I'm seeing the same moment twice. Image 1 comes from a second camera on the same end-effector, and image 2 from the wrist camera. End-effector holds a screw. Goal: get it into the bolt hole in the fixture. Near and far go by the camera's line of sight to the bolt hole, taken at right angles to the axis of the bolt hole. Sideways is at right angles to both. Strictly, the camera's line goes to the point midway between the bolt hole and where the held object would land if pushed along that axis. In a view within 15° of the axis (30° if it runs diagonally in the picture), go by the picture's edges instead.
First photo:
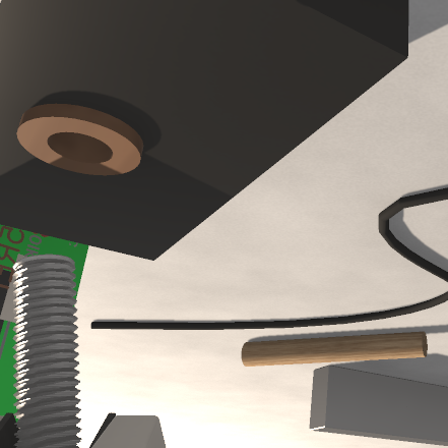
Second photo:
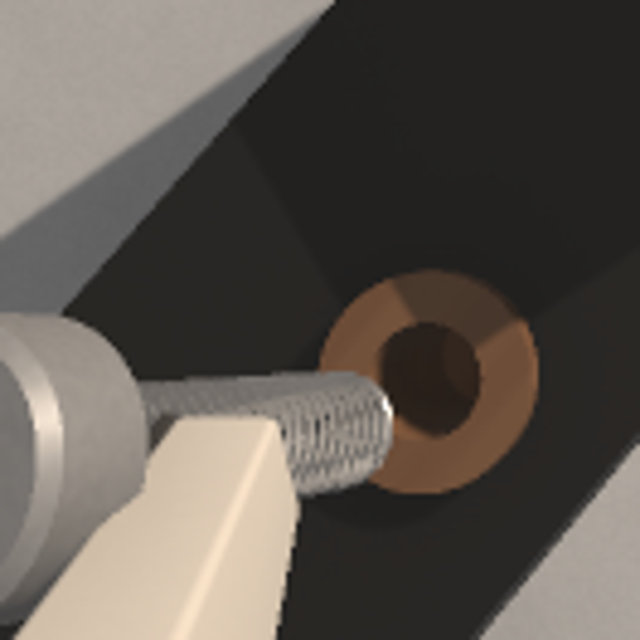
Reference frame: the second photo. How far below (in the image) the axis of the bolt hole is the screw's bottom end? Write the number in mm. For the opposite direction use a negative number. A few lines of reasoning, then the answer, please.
Tip at (345, 429), bolt hole at (424, 381)
Gap along the axis ≈ 19.7 mm
Pushed straight in, it lands at (428, 391)
Its miss has a component of 10.4 px toward the bottom of the picture
Scale that way ≈ 12.29 px/mm
Offset = 10.4 / 12.29 = 0.8 mm
=> 0.8
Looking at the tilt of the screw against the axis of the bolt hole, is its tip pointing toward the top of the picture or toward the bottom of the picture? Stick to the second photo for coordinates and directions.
down
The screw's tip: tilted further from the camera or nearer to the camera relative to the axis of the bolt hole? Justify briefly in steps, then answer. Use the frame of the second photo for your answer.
Tip at (345, 429)
30 mm back along its center line: (30, 463)
If it were straight, that would be at (143, 524)
The difference has a component of 95.5 px further from the camera
At about 19.81 px/mm, that's 95.5 / 19.81 = 4.8 mm
Its rear end leans asin(4.8 / 30) = 9° that way, so its tip points nearer to the camera
=> nearer
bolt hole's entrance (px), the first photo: (80, 148)
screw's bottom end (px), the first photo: (44, 263)
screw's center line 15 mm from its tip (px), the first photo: (47, 366)
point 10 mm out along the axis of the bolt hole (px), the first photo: (65, 205)
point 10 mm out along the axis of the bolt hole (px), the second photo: (384, 399)
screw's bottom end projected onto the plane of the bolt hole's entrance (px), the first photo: (75, 145)
